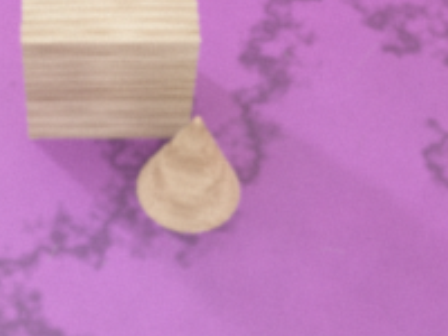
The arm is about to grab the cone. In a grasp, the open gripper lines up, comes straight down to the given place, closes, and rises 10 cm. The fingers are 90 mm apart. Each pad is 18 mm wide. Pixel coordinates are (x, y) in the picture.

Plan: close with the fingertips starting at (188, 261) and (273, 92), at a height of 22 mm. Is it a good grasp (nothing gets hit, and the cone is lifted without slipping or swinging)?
No
